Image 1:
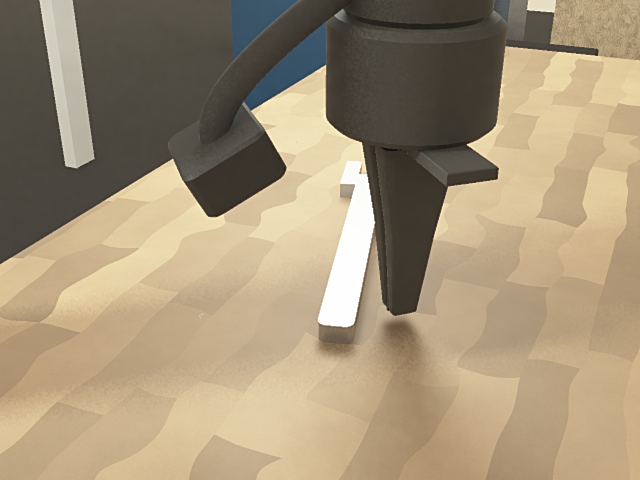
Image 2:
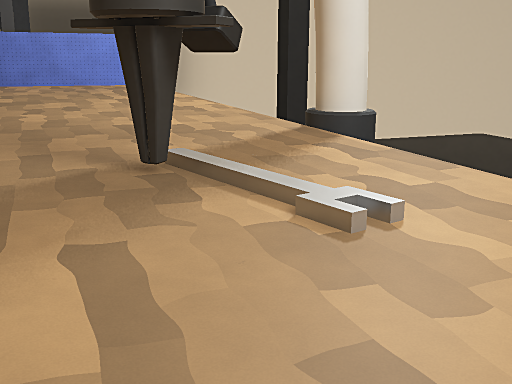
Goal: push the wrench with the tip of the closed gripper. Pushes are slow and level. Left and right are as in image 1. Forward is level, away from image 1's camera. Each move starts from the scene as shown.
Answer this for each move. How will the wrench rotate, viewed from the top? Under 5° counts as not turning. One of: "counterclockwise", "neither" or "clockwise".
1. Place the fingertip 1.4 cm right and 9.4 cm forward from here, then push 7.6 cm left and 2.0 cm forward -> counterclockwise
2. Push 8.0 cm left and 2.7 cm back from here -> clockwise
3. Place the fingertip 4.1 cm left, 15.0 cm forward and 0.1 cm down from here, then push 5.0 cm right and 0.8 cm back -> clockwise
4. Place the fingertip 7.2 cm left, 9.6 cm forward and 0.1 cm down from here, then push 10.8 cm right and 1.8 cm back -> counterclockwise
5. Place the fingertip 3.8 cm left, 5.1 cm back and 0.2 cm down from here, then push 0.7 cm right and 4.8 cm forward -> neither
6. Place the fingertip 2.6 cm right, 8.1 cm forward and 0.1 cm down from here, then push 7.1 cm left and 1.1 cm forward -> clockwise
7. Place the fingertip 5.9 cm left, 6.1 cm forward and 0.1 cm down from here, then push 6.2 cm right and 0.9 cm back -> counterclockwise
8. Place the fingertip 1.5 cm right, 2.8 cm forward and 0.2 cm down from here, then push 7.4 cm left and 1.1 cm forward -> clockwise
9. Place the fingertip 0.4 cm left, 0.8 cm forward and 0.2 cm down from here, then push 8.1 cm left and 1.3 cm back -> clockwise
